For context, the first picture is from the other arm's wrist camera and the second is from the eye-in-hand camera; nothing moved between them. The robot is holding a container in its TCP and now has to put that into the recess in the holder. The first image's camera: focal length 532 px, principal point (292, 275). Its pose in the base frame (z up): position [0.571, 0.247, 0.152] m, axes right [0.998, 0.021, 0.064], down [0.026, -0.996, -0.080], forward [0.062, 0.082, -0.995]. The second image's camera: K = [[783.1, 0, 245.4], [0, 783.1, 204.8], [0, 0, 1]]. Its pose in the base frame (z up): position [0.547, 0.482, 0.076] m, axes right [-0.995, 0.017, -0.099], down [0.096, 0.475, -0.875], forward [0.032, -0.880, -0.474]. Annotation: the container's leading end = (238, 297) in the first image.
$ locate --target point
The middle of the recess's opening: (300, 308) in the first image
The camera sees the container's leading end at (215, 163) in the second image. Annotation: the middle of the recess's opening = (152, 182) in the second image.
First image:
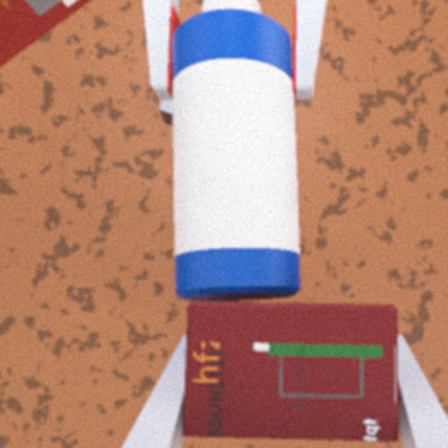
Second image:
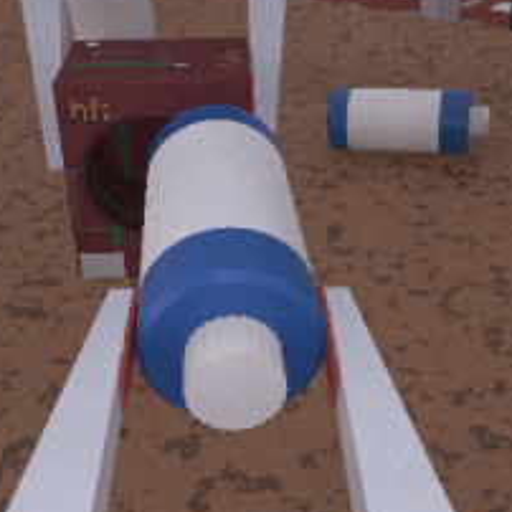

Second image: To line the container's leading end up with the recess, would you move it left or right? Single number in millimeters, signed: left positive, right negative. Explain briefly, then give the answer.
Leading end at (215, 163), recess at (152, 182)
Gap along the axis ≈ 3.1 mm
Pushed straight in, it lands at (215, 158)
Its miss has a component of 60.5 px right
Scale that way ≈ 3.07 px/mm
Offset = 60.5 / 3.07 = 19.7 mm
Answer: 19.7

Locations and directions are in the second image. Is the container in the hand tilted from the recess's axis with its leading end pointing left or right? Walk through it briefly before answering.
Leading end at (215, 163)
50 mm back along its center line: (222, 248)
If it were straight, that would be at (212, 249)
The difference has a component of 9.9 px right
At about 3.76 px/mm, that's 9.9 / 3.76 = 2.6 mm
Its tail end leans asin(2.6 / 50) = 3° that way, so its leading end points left
Answer: Left

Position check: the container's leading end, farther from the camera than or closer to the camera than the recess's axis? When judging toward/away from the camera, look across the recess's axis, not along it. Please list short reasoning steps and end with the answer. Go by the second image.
The second image: leading end at (215, 163), recess at (152, 182)
The first image: leading end at (238, 297), recess at (300, 308)
Let g be the gap along the axis, d the offset away from the second image's camera, and s the offset to the right in the second image
s ≈ 19.7 mm
In the second image it looks -9.4 mm out along the axis: 0.49 g + 0.87 d - 0.07 s = -9.4
In the first image it looks 3.5 mm out along the axis: 1.0 g - 0.05 d - 0.01 s = 3.5
Solving: g = 3.1 mm, d = -11.0 mm
Answer: Closer

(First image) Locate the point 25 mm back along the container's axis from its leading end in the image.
(237, 225)

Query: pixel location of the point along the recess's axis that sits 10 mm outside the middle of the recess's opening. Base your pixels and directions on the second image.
(149, 197)

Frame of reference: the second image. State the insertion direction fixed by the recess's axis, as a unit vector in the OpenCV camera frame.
[-0.02, -0.50, 0.86]

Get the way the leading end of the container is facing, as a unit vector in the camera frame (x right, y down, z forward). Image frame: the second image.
[-0.07, -0.50, 0.87]

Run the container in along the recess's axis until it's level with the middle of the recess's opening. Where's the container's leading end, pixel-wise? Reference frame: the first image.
(238, 306)
